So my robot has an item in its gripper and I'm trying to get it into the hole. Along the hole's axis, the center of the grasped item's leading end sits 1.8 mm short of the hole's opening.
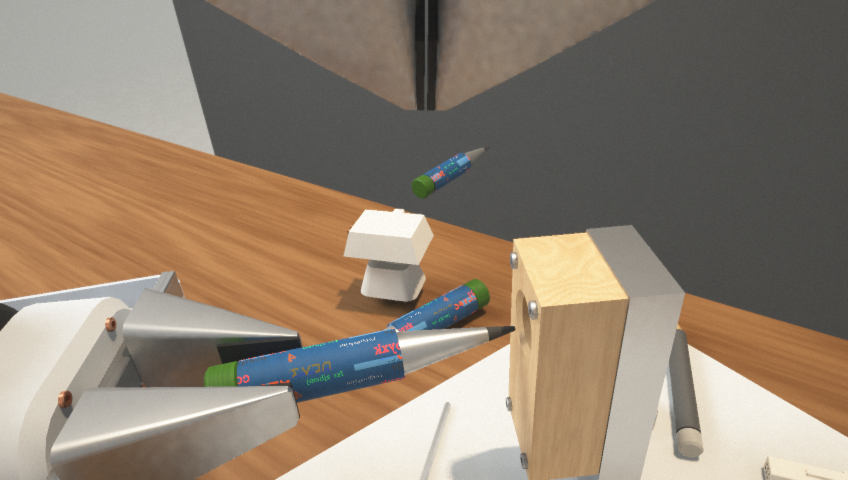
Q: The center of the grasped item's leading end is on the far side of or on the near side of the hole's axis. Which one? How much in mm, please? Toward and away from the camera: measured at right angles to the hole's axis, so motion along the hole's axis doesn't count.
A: Far side, 8 mm

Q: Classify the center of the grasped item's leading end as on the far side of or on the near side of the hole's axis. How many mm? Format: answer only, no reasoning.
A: Far side, 8 mm

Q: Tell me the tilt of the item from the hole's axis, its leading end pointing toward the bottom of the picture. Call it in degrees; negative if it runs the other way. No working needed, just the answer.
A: -6

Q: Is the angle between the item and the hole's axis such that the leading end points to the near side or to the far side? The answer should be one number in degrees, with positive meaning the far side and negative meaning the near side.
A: 6
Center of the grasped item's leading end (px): [514, 328]
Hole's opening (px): [523, 323]
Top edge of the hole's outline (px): [520, 294]
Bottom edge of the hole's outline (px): [526, 352]
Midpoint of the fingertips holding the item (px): [299, 376]
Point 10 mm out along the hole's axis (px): [495, 325]
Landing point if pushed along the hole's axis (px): [519, 327]
